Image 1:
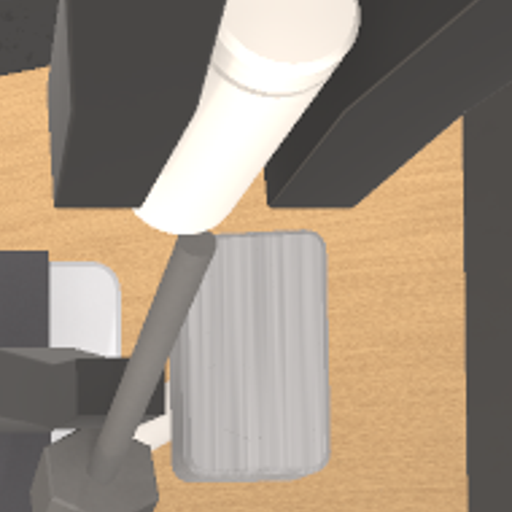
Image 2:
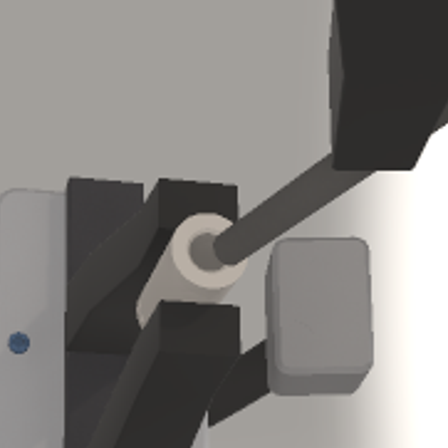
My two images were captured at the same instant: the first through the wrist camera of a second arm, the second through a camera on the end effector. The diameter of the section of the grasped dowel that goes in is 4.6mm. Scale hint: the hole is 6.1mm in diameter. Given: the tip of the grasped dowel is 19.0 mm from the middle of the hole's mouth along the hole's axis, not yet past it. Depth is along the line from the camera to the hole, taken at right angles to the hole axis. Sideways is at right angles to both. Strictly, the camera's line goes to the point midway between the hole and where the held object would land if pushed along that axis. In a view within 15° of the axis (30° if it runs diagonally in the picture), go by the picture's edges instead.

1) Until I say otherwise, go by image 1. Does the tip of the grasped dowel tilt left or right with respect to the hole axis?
left
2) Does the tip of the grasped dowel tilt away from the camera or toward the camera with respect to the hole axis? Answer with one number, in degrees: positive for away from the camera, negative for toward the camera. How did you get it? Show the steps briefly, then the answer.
Tip at (197, 241)
50 mm back along its center line: (102, 469)
If it were straight, that would be at (91, 390)
The difference has a component of 65.7 px toward the camera
At about 6.12 px/mm, that's 65.7 / 6.12 = 10.7 mm
Its rear end leans asin(10.7 / 50) = 12° that way, so its tip points away from the camera
Final answer: 12
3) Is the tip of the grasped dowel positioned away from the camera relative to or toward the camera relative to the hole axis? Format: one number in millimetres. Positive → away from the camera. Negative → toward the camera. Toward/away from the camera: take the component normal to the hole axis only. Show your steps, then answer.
Tip at (197, 241), hole at (179, 179)
Gap along the axis ≈ 19.0 mm
Pushed straight in, it lands at (260, 153)
Its miss has a component of 63.6 px away from the camera
Scale that way ≈ 9.0 px/mm
Offset = 63.6 / 9.0 = 7.1 mm
Final answer: 7.1
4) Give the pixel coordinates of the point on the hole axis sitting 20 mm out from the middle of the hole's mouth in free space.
(124, 268)
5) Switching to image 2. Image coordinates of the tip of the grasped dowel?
(228, 249)
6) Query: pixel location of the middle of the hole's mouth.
(210, 250)
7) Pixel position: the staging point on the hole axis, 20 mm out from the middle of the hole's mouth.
(250, 188)
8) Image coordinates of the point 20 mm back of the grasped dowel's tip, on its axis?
(319, 185)
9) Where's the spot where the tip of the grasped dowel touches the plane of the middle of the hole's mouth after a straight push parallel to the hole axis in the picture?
(192, 302)
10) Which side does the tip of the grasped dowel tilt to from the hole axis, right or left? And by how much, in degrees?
left, 15°
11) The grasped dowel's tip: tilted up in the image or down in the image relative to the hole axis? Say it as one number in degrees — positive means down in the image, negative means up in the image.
0
